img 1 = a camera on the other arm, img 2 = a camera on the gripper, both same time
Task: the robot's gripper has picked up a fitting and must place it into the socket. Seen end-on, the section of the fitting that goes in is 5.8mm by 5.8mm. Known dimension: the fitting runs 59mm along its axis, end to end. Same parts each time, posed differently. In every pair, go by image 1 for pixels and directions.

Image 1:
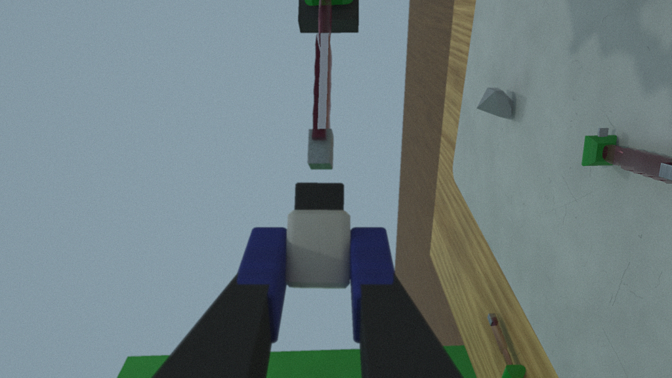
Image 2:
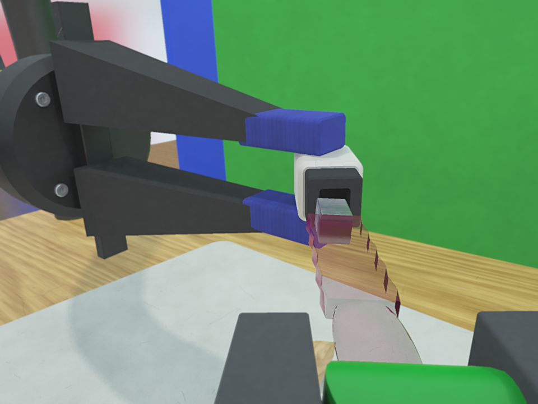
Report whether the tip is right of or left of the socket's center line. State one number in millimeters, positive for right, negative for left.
-0.2

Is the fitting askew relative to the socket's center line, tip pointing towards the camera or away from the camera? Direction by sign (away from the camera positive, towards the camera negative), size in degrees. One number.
0.4

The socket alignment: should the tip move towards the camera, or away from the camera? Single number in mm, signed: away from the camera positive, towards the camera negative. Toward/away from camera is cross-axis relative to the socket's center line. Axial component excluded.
1.7

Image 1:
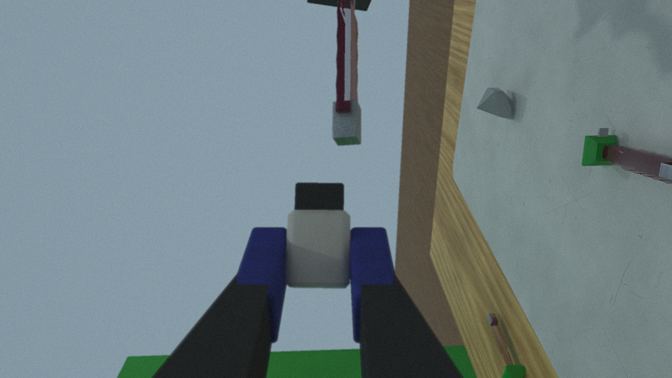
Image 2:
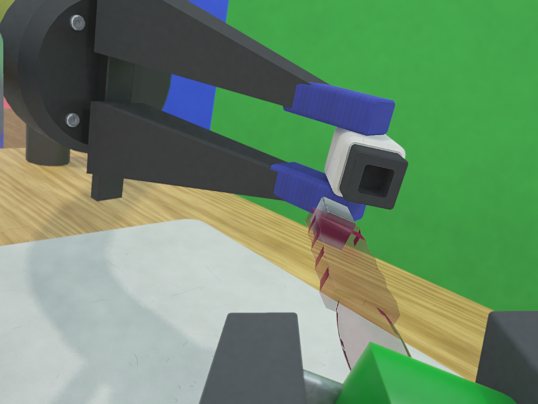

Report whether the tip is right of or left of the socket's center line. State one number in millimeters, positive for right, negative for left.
6.0

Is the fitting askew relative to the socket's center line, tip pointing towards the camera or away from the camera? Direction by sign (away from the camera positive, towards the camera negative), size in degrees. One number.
0.0

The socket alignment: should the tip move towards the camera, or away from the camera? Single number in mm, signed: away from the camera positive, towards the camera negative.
10.2

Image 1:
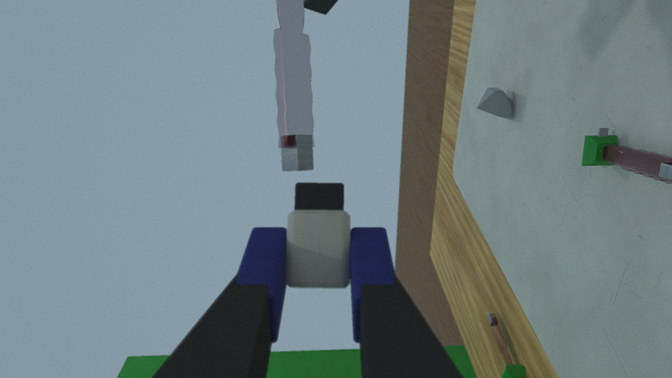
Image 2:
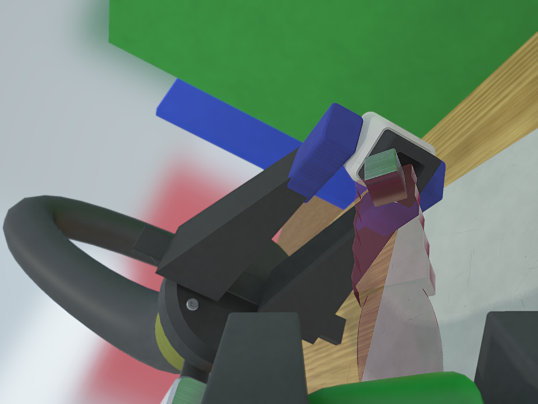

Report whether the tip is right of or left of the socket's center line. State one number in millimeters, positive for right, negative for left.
-5.8

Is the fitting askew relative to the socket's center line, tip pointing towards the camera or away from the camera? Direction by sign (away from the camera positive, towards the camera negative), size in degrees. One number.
17.5

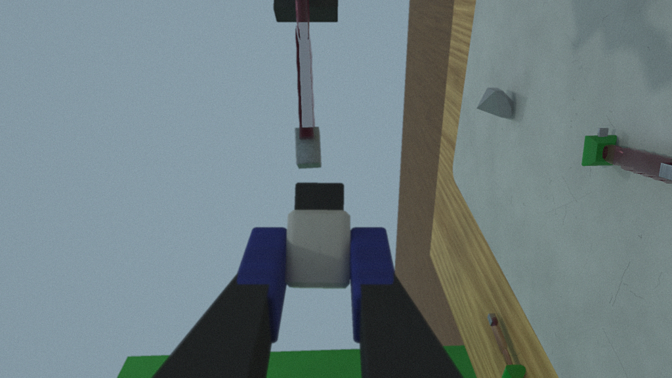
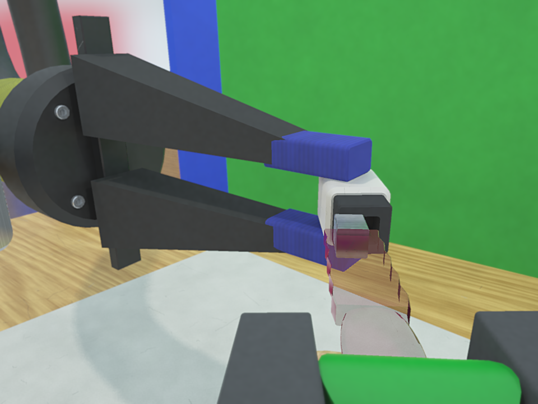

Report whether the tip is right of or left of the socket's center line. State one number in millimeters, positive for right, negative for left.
-3.0

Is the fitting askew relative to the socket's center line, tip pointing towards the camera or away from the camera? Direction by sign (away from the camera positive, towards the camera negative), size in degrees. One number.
4.3

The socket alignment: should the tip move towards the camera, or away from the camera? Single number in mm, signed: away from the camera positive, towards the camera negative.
4.1

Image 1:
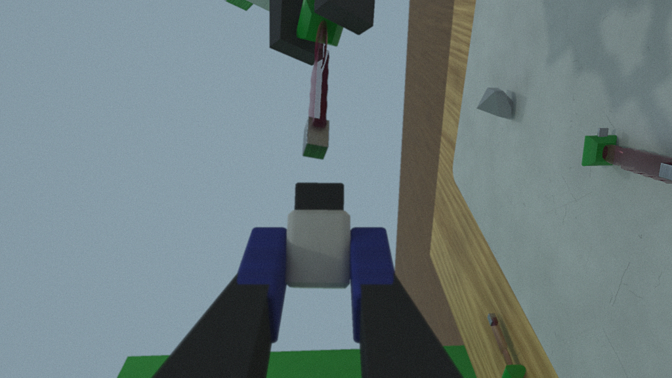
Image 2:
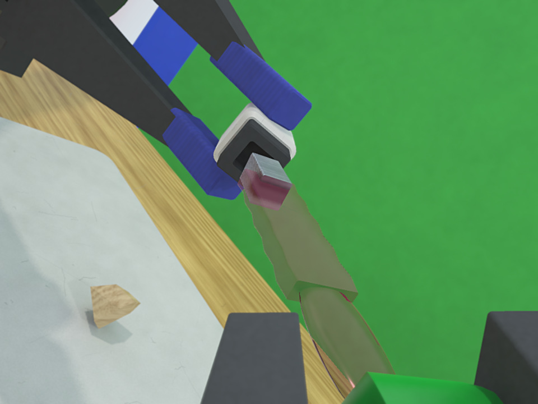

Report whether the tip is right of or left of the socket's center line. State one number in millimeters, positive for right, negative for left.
-1.6

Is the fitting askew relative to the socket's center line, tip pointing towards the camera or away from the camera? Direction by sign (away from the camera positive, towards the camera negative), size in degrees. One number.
-19.4

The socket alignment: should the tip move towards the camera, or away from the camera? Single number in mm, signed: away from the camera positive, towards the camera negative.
-0.4

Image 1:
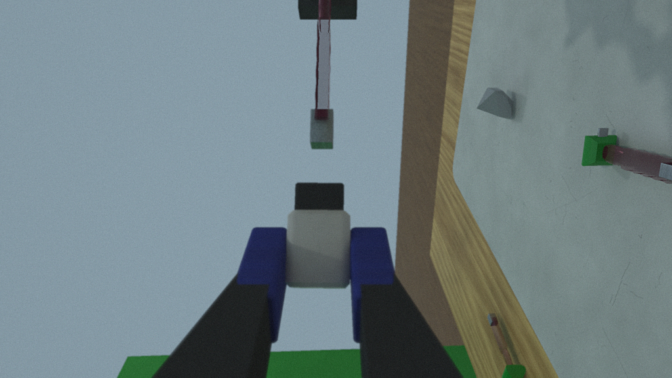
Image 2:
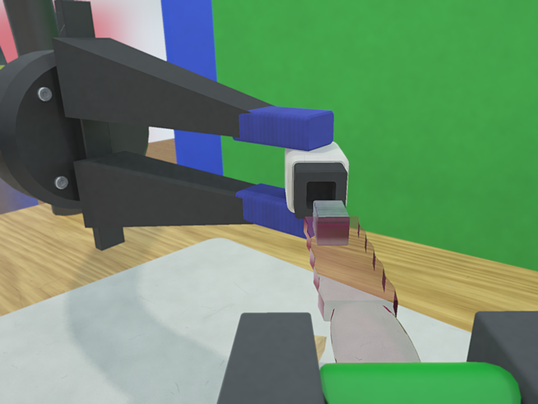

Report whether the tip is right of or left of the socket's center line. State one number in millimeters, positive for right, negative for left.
0.0

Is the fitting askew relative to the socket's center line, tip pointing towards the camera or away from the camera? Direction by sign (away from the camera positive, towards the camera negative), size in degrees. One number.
0.0

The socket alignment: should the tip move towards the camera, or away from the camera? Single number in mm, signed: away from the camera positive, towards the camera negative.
0.0
